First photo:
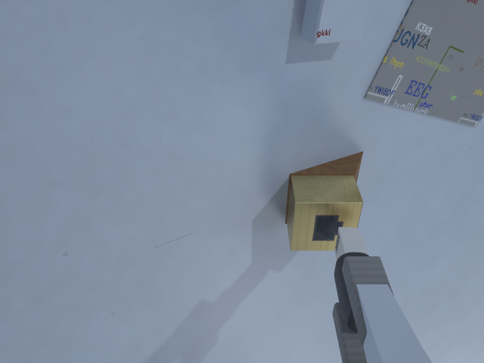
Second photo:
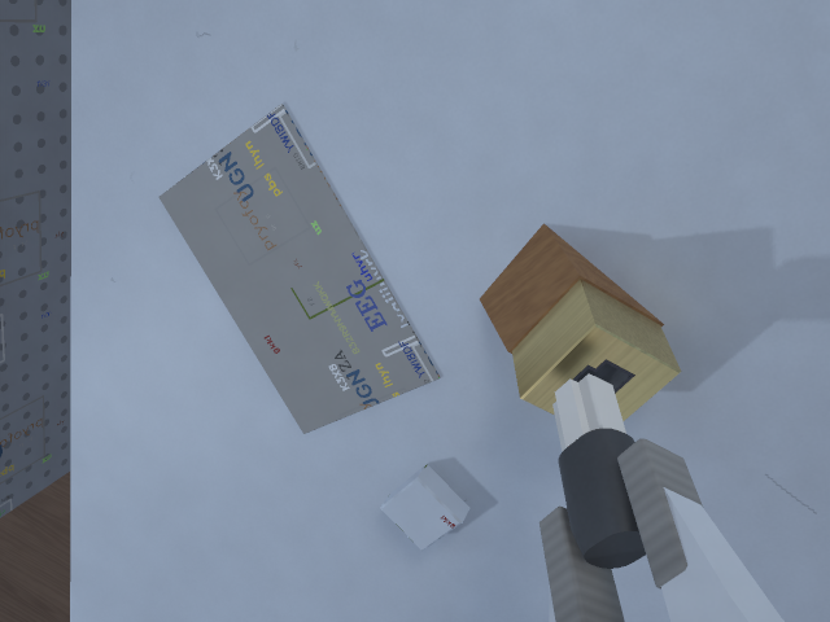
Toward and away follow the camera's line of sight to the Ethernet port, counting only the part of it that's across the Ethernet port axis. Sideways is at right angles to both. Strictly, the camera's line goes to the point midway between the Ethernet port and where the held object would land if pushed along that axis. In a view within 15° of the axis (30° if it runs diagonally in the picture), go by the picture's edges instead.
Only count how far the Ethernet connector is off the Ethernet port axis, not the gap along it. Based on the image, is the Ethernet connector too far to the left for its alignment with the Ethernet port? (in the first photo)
No

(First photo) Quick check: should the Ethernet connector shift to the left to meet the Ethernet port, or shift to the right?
It should shift to the left.

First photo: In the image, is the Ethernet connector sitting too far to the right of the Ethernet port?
Yes

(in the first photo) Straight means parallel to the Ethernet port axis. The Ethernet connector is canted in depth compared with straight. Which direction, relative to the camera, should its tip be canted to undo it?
Toward the camera

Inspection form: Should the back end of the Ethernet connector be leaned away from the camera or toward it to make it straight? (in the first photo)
The back end should be leaned 5° away from the camera.

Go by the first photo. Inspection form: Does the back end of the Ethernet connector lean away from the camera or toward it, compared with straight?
The back end leans 5° toward the camera.
